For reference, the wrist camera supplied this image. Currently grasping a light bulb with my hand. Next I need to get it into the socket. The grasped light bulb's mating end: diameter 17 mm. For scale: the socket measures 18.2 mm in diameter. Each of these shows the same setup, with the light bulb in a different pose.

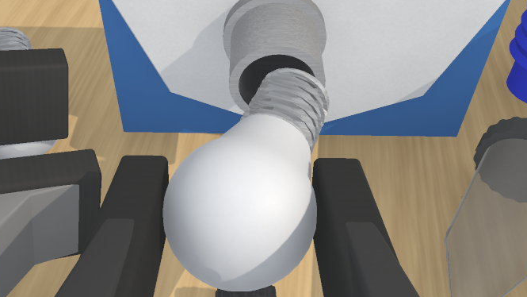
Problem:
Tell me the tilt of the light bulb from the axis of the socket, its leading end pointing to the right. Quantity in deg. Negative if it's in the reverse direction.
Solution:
20
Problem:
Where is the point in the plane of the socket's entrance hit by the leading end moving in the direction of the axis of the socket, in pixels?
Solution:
[294, 85]
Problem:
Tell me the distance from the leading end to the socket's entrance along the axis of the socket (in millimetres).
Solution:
4

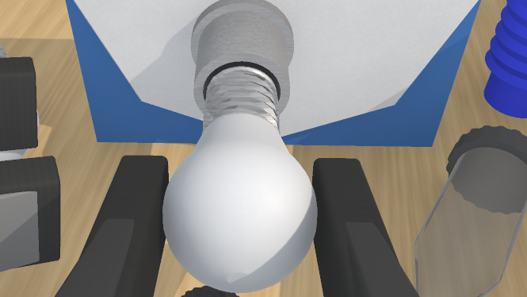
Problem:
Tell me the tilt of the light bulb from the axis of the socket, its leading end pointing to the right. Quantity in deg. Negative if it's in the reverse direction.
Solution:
0
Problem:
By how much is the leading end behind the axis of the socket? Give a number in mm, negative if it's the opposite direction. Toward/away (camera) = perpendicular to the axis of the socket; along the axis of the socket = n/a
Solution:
0
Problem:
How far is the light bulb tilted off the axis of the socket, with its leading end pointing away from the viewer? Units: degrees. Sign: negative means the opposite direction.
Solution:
0
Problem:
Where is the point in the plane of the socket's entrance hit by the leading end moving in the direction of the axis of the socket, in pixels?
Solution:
[241, 93]
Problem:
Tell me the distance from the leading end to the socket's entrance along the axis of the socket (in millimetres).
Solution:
0

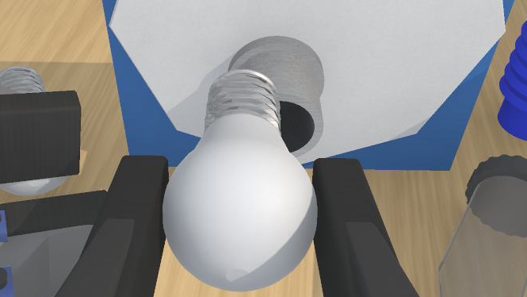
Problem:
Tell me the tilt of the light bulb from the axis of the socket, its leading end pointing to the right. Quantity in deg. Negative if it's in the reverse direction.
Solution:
1
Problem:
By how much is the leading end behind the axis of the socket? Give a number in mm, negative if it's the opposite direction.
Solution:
-12
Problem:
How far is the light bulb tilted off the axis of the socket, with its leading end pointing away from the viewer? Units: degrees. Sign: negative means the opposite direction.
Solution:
2
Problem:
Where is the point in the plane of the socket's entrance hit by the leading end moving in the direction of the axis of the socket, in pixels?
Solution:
[243, 93]
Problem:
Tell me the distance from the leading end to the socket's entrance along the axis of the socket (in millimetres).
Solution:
1

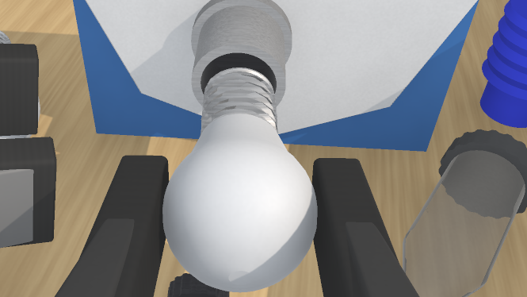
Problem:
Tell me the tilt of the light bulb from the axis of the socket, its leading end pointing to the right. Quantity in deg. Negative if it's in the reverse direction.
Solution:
-3
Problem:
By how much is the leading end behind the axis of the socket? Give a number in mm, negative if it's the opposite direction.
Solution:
0
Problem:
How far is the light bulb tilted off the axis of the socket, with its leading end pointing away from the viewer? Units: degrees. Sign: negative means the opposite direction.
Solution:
0
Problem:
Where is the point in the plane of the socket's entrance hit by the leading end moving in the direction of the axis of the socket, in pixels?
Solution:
[239, 85]
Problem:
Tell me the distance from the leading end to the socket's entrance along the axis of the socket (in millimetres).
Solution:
4

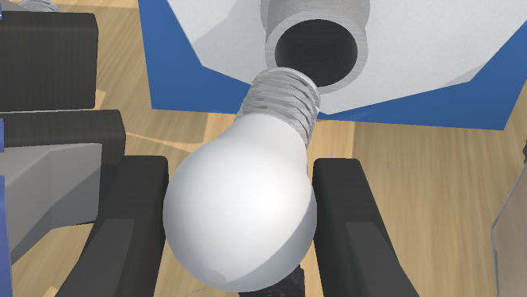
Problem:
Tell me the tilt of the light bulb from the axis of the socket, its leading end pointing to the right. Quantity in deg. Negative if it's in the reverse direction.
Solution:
13
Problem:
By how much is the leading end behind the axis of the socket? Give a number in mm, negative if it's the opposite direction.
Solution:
10
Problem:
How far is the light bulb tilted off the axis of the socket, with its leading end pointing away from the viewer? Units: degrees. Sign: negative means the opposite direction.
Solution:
0
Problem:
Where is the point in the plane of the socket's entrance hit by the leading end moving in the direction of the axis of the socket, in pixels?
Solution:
[286, 89]
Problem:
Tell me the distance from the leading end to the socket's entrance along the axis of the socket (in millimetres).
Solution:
2

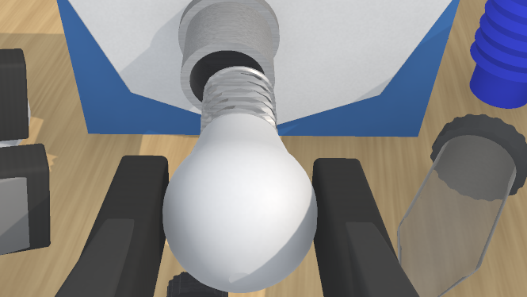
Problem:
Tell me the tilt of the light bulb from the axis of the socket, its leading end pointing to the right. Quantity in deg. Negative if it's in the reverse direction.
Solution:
-1
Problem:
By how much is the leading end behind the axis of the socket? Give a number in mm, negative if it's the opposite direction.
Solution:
0
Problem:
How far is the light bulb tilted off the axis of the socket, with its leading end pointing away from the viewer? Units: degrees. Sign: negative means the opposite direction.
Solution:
0
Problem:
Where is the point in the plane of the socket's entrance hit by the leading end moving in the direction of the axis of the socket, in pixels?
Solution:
[238, 82]
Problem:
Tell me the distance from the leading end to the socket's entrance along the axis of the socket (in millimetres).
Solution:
4

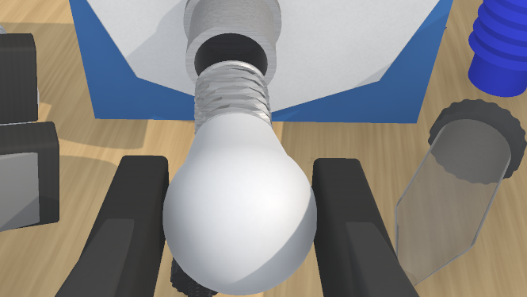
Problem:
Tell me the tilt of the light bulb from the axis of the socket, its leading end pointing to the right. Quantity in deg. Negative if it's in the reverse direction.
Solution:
-4
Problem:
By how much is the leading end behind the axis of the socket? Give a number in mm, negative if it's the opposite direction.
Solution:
-2
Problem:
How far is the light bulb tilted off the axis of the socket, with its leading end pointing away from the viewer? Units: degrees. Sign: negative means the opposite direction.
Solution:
-5
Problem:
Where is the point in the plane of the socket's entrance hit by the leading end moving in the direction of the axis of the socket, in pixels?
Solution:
[231, 58]
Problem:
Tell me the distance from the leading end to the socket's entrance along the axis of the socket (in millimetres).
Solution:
11

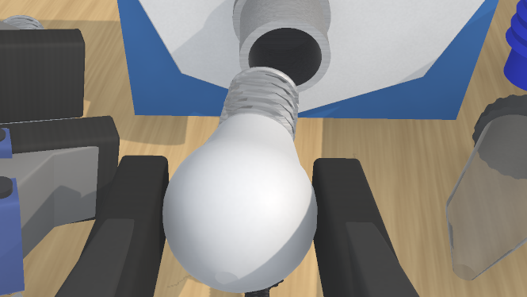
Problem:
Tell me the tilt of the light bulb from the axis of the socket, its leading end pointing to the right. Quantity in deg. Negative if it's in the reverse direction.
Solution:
8
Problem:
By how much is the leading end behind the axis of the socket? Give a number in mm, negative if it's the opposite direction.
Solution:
1
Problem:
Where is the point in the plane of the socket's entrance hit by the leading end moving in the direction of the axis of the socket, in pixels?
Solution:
[263, 63]
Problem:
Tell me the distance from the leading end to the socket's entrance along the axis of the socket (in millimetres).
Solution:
12
